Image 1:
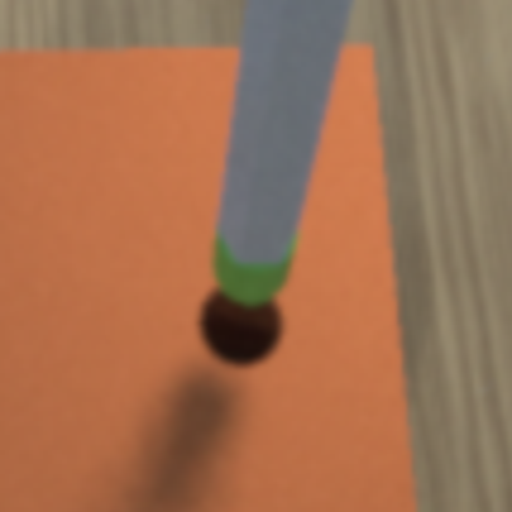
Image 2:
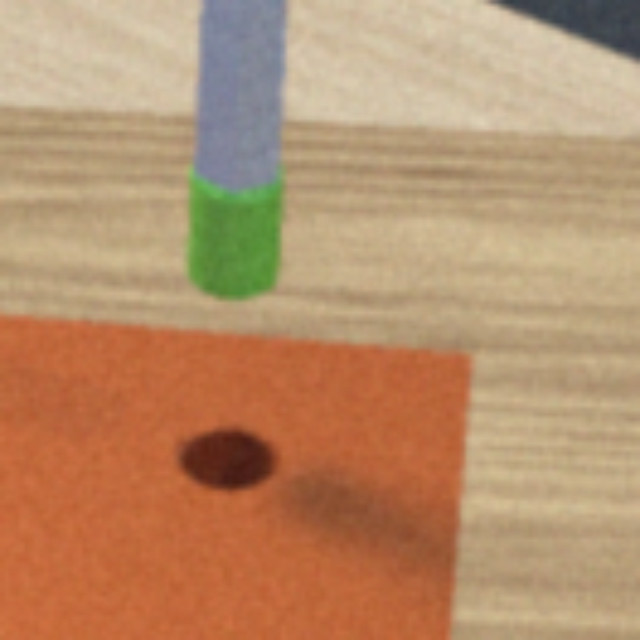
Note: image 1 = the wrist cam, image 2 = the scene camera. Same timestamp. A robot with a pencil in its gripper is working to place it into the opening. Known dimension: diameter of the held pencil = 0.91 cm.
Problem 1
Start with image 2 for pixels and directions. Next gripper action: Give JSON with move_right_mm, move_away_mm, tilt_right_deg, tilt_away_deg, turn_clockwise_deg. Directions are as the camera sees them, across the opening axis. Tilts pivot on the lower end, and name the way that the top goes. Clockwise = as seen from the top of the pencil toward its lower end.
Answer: {"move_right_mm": 0.2, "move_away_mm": 0.0, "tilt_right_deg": 0, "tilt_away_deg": 0, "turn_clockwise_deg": 0}
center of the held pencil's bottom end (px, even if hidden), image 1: [250, 266]
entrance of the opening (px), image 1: [240, 323]
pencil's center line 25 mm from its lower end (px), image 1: [263, 194]
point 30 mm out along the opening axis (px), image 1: [254, 248]
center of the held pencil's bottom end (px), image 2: [232, 279]
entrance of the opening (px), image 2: [227, 455]
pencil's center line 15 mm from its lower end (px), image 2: [238, 156]
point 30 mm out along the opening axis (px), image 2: [237, 222]
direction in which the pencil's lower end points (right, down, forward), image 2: [-0.02, 0.78, 0.63]
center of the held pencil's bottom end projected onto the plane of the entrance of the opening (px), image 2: [225, 455]
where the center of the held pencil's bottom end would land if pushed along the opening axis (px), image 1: [240, 321]
